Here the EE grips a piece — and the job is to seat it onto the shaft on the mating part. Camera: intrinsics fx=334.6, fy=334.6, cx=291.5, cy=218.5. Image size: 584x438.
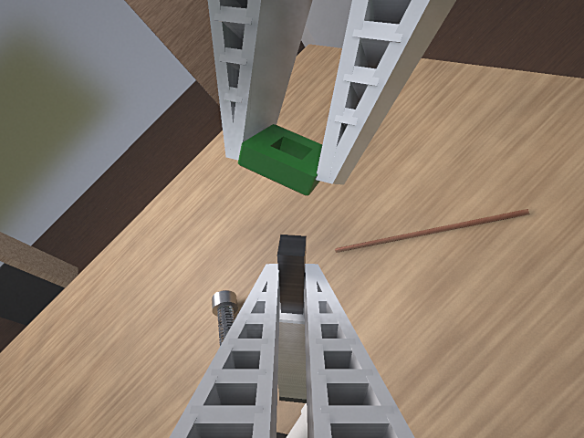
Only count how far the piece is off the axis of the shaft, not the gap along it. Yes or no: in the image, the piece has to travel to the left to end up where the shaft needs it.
No

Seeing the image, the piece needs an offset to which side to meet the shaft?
The right

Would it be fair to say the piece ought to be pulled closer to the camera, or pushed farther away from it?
pulled

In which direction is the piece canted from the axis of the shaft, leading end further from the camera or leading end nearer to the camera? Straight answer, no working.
Nearer

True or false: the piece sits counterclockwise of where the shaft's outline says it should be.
False.
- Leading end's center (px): (286, 166)
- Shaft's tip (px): (292, 245)
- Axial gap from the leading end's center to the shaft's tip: 21.4 mm
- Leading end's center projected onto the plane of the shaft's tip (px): (288, 231)
